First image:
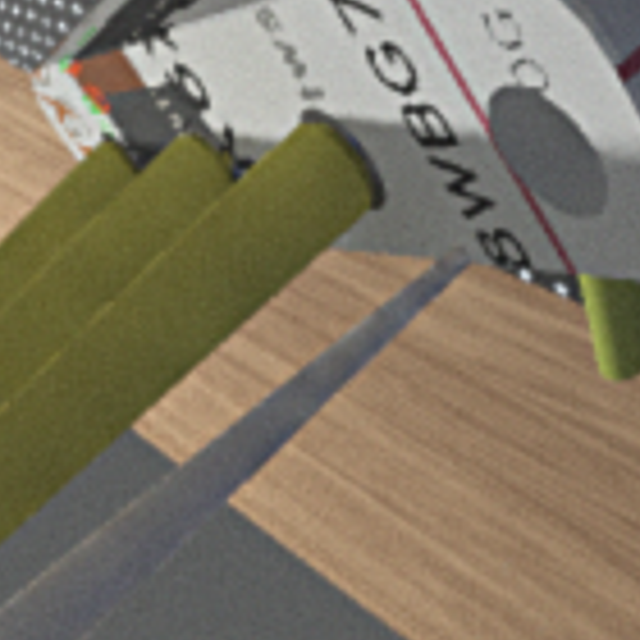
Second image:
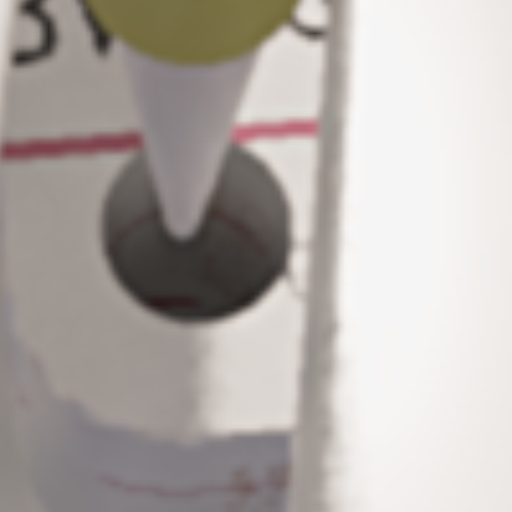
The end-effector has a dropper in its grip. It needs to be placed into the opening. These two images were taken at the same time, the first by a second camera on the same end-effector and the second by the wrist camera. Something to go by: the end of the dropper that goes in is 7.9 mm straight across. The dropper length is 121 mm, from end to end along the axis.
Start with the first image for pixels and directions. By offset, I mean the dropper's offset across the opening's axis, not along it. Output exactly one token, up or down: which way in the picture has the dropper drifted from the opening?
down
